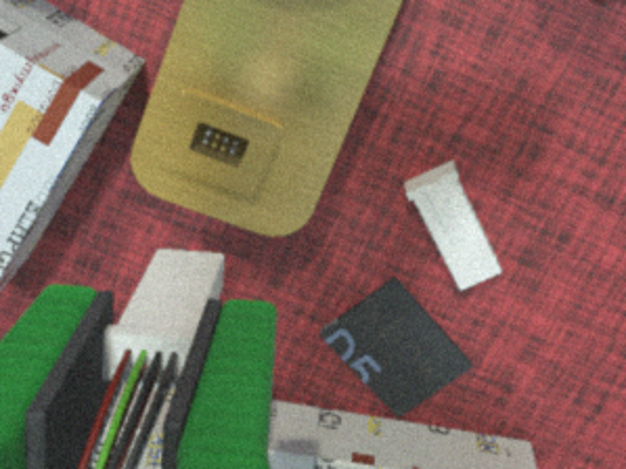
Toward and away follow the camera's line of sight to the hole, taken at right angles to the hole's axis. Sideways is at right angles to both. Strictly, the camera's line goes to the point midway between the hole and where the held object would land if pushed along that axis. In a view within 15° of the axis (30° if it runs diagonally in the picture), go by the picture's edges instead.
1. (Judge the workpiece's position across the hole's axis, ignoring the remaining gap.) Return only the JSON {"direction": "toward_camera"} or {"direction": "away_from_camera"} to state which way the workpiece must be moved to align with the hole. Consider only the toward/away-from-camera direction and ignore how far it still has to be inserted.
{"direction": "toward_camera"}
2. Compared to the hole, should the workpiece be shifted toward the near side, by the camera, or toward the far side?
Toward the near side, 5.5 mm.
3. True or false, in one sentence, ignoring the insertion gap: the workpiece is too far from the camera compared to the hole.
True, it is too far from the camera.
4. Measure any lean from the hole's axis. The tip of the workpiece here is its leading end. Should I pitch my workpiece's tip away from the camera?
No.
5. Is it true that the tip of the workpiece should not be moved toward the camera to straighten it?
No
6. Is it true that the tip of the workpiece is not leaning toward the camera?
Yes
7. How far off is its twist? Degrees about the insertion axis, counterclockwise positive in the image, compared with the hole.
+16
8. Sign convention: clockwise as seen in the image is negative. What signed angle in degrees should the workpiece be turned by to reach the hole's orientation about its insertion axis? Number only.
-16
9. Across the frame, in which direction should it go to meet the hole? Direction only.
left
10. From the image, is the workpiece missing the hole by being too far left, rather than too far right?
No
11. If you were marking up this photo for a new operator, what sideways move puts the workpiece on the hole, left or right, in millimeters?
Left, 4.6 mm
